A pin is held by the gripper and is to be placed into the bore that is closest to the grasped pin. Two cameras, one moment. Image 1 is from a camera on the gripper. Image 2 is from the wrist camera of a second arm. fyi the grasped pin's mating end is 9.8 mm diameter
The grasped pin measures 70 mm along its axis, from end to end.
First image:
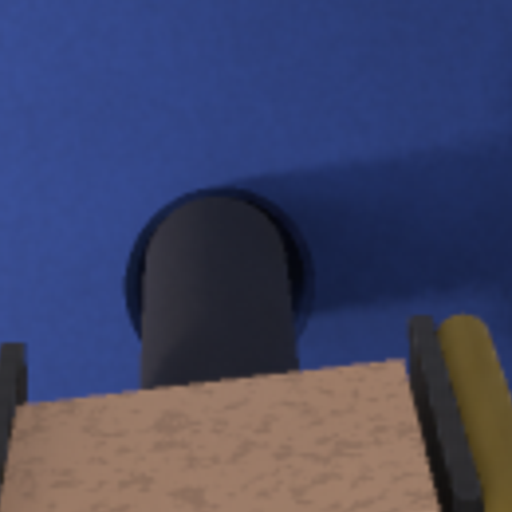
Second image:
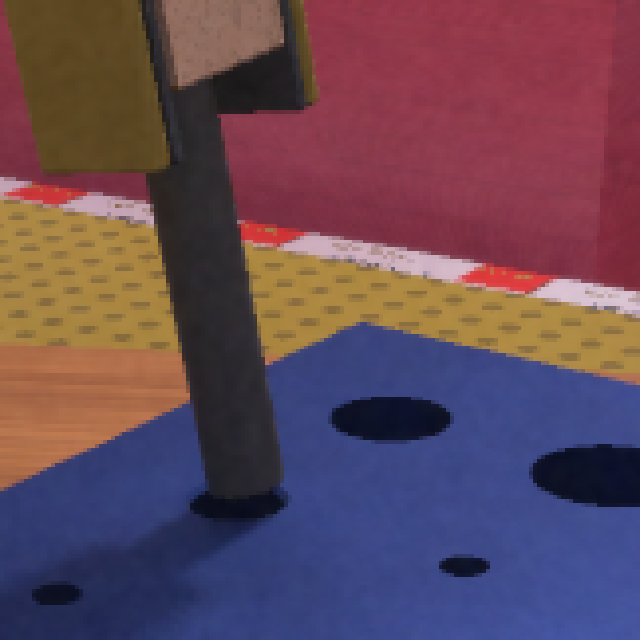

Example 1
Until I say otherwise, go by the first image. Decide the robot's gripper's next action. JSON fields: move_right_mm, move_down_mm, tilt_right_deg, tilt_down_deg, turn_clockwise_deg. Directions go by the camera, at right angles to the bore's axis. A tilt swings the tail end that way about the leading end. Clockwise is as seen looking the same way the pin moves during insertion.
{"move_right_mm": 0.2, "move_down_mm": 1.7, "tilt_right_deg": -4, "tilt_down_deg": -10, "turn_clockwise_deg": 0}
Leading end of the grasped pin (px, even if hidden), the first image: (215, 264)
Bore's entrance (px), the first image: (220, 284)
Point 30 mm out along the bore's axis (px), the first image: (190, 359)
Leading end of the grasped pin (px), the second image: (247, 486)
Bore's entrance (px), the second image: (236, 499)
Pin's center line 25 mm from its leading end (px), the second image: (209, 289)
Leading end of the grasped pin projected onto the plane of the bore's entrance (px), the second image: (247, 502)
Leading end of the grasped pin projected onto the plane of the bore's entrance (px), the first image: (217, 260)

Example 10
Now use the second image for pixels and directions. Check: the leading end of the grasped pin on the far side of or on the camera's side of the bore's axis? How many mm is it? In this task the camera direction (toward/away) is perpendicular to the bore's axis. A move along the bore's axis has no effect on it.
1.0 mm to the camera's side

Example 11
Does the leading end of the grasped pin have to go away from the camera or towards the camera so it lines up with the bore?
Away
